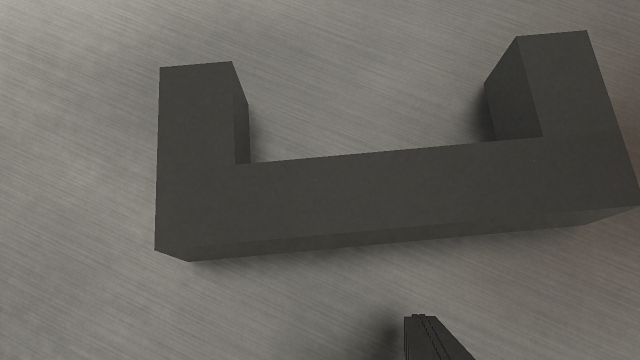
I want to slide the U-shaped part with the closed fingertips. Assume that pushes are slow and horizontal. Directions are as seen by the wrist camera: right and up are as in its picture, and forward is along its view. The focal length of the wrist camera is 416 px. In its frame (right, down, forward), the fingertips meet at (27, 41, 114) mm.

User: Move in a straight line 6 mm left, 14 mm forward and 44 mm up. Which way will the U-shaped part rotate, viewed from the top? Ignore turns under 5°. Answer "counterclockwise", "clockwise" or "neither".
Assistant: neither

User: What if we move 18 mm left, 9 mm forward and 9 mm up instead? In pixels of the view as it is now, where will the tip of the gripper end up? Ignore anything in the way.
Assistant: (348, 287)
